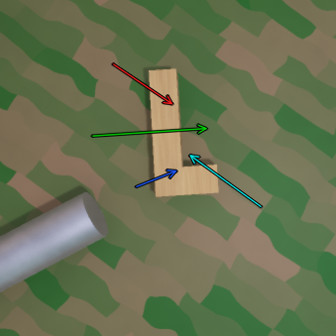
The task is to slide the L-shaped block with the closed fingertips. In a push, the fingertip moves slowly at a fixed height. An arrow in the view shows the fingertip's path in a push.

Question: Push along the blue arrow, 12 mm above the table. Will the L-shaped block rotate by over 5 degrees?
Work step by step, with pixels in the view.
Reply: The push goes from [136, 186] to [175, 171].
In the view, it goes mostly right.
The center of mass is at [174, 143].
The push's line passes below the center of mass.
Pushing right, below the center of mass, turns it counterclockwise.
Answer: Yes
